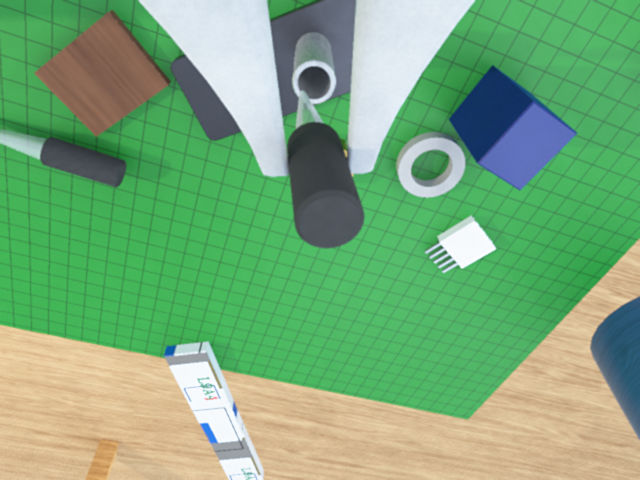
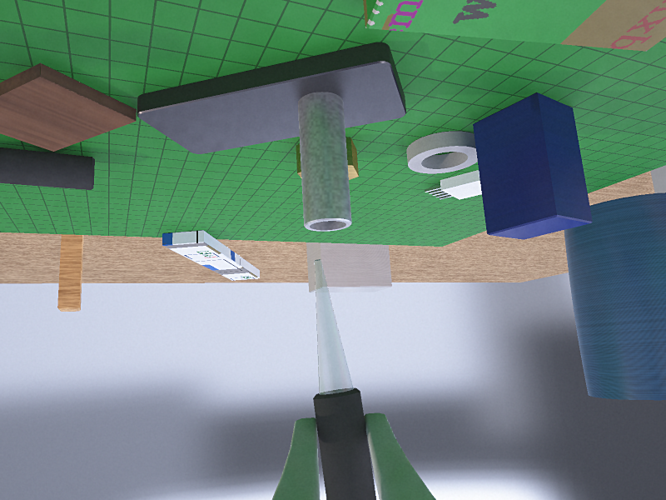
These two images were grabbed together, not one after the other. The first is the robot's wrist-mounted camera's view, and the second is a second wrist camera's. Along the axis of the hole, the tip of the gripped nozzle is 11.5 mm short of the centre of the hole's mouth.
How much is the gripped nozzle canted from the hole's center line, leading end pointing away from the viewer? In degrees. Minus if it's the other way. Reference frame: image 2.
-1

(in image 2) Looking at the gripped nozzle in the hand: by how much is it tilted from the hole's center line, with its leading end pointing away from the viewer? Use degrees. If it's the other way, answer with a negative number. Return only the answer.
-1

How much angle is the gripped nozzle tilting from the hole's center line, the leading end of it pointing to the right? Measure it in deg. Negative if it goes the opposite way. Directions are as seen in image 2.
-5

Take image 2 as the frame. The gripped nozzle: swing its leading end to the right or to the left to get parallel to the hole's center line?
right
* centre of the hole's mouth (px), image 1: x=314, y=83
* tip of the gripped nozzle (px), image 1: x=302, y=93
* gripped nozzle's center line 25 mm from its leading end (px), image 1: x=308, y=121
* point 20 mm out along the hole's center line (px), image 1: x=314, y=102
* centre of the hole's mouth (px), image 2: x=328, y=225
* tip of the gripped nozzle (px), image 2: x=317, y=260
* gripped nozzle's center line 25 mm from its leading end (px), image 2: x=328, y=336
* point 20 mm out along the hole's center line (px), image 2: x=331, y=285
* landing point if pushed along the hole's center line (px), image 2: x=315, y=226
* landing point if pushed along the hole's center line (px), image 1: x=303, y=83
